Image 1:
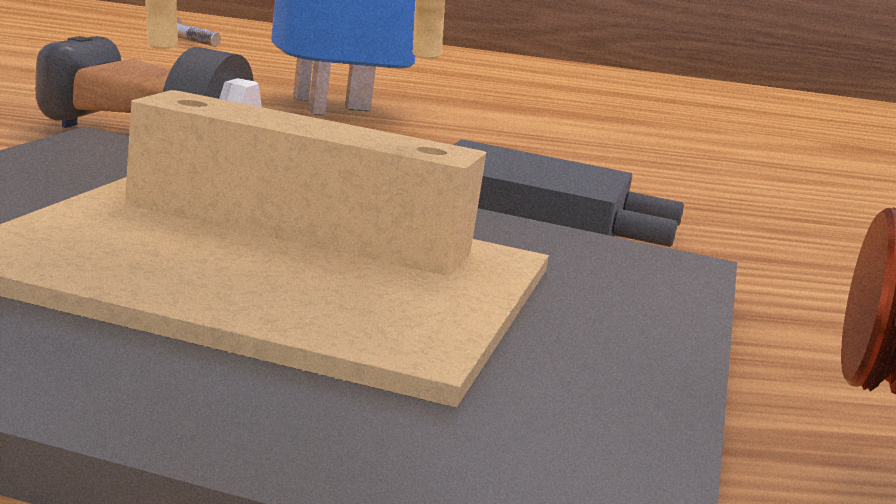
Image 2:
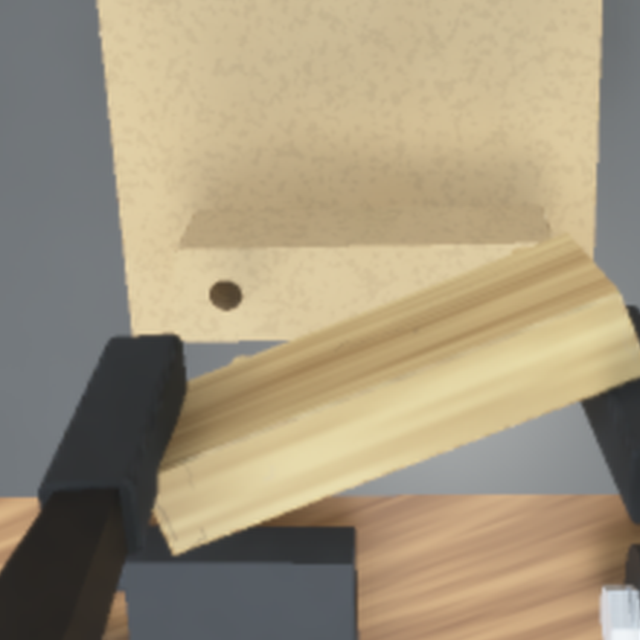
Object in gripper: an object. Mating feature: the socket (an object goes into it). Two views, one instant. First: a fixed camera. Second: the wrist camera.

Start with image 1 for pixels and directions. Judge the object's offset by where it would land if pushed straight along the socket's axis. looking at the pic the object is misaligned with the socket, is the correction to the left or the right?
to the right
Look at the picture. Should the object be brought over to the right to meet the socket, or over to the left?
right
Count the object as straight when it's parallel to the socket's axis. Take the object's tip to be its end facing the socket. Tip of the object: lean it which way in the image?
Left
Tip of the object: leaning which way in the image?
Right
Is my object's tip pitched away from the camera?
Yes.
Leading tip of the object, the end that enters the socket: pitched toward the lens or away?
Away
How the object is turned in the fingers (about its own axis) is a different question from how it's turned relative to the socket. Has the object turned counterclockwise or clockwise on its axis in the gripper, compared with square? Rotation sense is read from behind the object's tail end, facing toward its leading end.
Counterclockwise
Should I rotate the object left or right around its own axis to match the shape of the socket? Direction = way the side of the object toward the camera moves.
Left
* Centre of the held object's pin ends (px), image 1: (296, 51)
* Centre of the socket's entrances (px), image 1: (309, 126)
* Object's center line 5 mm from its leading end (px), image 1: (296, 23)
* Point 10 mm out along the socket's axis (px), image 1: (315, 71)
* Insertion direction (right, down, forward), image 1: [-0.14, 0.95, 0.29]
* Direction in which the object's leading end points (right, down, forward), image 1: [-0.06, 0.90, 0.42]
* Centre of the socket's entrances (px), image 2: (364, 293)
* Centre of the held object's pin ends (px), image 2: (383, 316)
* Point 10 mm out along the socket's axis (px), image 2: (362, 318)
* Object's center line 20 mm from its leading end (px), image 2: (386, 355)
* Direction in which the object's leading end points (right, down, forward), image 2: [0.01, -0.18, 0.98]
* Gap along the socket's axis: 13.2 mm
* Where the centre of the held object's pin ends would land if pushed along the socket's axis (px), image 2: (384, 283)
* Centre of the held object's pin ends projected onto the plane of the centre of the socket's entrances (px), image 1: (288, 124)
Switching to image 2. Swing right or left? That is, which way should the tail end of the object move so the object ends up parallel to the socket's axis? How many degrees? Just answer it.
1.6° left
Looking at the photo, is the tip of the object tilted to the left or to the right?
To the left.
